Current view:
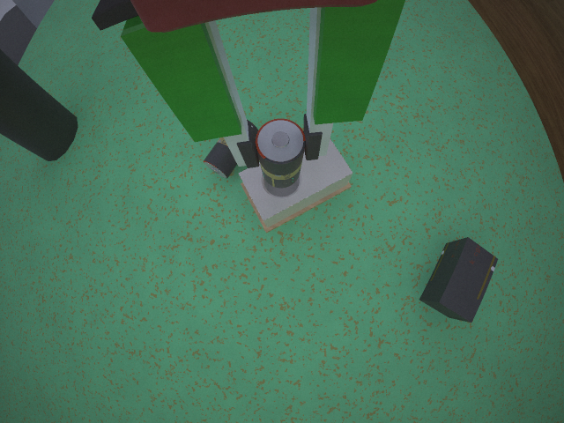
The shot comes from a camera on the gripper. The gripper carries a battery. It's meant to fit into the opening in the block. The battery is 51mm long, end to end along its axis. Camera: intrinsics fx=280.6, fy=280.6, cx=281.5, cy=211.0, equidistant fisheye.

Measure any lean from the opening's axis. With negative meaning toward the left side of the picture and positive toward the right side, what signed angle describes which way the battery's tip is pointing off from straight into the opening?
-2°
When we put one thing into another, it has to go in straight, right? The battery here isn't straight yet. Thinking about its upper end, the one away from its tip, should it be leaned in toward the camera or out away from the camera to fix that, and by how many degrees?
Out away from the camera, 5 degrees.
